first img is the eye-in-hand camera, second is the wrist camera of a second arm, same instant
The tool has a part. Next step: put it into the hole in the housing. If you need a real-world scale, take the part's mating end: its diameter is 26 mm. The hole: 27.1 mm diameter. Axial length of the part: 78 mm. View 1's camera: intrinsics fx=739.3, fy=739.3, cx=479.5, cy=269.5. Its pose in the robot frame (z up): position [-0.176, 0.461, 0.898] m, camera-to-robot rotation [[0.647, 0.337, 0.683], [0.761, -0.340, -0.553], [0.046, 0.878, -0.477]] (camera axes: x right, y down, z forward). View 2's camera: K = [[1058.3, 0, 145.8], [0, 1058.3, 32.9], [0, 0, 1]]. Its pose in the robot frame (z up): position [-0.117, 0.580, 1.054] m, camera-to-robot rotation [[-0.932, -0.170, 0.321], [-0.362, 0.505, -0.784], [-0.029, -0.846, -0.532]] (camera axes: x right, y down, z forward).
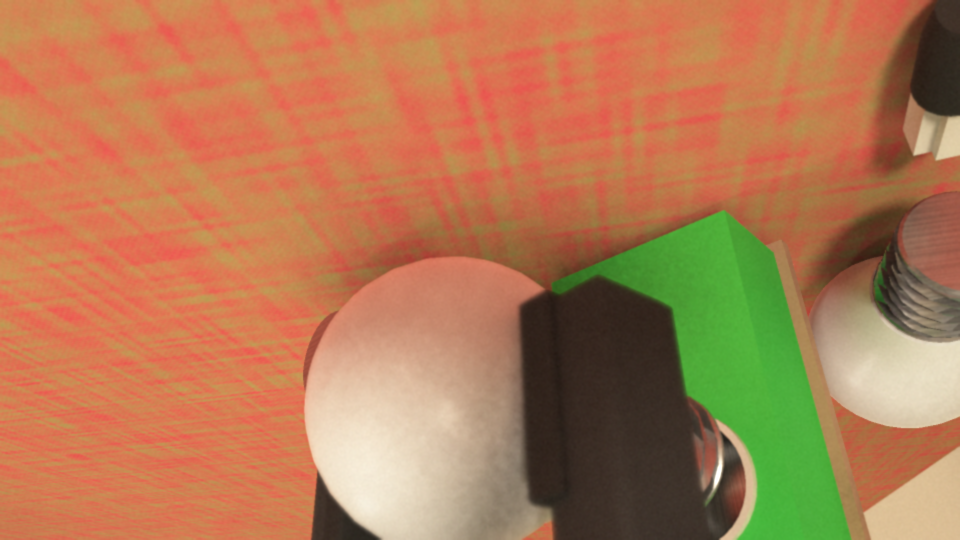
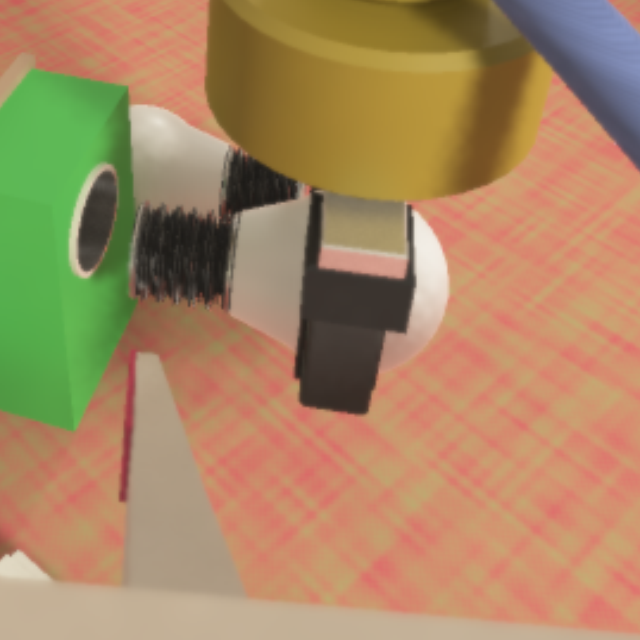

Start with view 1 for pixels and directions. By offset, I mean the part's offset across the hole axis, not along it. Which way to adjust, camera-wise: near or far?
Far.
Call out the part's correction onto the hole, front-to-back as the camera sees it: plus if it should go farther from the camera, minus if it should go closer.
+2.9 mm
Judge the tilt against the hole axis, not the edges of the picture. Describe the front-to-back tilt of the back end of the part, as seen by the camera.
Leaning away from the camera
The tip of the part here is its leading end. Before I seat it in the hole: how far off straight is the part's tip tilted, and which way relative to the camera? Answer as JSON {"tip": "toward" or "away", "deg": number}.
{"tip": "toward", "deg": 9}
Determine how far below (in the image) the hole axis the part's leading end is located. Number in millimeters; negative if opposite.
-4.1
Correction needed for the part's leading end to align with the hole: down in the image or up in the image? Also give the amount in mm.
4.1 mm down
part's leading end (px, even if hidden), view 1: x=672, y=457
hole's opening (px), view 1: x=684, y=482
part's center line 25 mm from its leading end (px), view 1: x=585, y=435
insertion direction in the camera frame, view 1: [0.67, 0.33, 0.67]
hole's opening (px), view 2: x=97, y=220
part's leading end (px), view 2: x=135, y=248
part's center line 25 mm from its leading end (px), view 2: x=232, y=262
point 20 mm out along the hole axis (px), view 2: x=169, y=237
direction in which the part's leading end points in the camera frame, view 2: [-0.98, -0.10, 0.15]
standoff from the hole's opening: 12.2 mm
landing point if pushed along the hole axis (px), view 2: x=91, y=238
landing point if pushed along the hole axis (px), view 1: x=700, y=466
